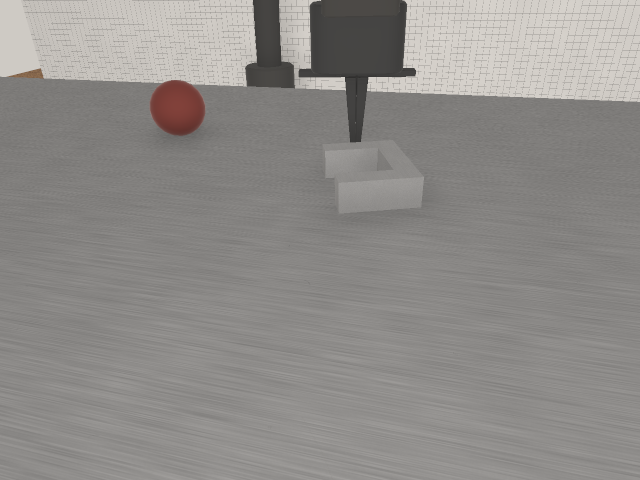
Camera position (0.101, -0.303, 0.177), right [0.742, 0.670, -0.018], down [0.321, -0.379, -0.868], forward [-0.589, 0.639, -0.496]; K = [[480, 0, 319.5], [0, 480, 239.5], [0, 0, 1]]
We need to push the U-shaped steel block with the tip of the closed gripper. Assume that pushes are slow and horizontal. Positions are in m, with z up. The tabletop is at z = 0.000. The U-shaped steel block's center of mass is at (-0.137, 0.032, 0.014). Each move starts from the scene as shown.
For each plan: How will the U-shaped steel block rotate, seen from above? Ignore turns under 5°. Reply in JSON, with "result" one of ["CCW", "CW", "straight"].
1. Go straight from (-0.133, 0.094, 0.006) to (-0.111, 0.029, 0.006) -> {"result": "CW"}
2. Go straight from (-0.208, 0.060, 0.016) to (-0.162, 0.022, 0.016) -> {"result": "CCW"}
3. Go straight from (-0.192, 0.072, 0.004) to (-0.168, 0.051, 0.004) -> {"result": "straight"}
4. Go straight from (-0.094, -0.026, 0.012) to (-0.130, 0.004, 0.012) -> {"result": "CW"}
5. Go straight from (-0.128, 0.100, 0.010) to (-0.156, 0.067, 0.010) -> {"result": "CCW"}
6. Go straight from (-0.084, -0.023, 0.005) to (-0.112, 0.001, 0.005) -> {"result": "straight"}
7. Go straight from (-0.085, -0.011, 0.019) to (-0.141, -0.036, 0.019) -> {"result": "CW"}
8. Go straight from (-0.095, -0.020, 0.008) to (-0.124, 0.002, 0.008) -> {"result": "CW"}
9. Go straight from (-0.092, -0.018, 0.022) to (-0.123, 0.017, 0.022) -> {"result": "straight"}
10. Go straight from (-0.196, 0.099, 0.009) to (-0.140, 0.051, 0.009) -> {"result": "CW"}
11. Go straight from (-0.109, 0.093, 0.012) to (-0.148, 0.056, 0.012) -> {"result": "CCW"}
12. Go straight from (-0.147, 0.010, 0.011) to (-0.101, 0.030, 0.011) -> {"result": "CCW"}
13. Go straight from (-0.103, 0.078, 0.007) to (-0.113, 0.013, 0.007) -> {"result": "CW"}
